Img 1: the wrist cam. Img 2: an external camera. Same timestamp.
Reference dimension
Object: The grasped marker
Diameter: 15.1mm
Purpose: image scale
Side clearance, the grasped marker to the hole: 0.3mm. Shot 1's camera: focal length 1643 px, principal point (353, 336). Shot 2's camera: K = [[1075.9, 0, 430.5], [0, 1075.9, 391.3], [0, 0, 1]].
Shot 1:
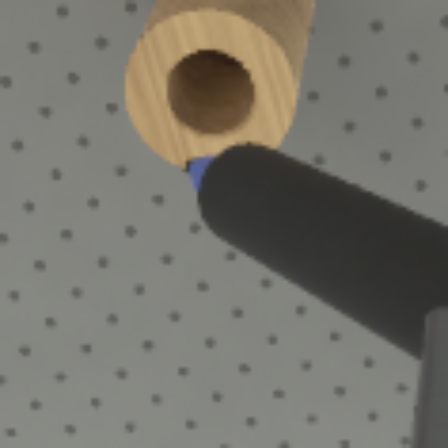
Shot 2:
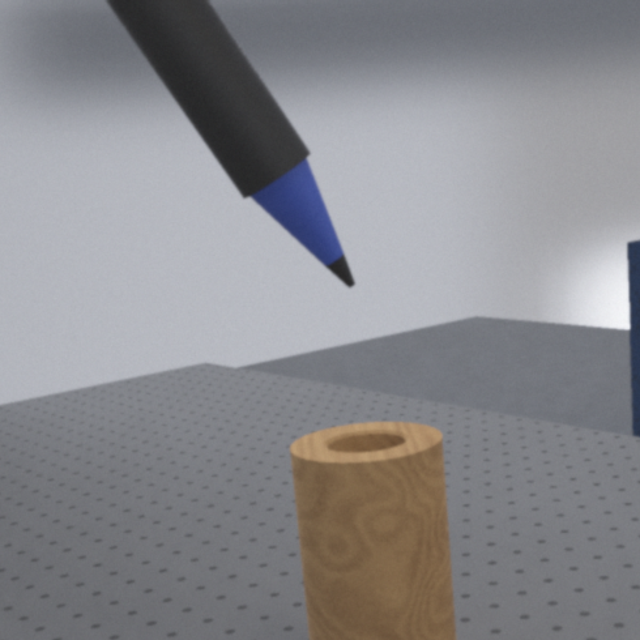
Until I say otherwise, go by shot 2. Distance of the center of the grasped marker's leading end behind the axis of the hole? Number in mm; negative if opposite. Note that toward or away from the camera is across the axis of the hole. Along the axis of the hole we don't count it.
0.1

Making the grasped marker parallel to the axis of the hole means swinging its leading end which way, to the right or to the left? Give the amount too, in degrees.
29° left

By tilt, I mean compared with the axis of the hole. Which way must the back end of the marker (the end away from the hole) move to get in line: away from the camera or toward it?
Away from the camera

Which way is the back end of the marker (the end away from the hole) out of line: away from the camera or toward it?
Toward it
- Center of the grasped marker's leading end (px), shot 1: (189, 164)
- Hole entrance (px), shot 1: (210, 93)
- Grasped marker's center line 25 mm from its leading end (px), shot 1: (246, 194)
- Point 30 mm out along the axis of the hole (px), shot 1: (188, 161)
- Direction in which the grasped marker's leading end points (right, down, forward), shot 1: [-0.42, -0.27, 0.87]
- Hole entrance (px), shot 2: (366, 440)
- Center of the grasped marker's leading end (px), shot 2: (352, 285)
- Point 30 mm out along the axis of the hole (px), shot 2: (353, 290)
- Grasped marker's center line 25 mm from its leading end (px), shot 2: (276, 175)
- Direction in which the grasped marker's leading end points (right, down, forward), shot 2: [0.53, 0.79, 0.31]
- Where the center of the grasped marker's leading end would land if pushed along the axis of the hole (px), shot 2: (365, 440)
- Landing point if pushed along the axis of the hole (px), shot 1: (211, 94)
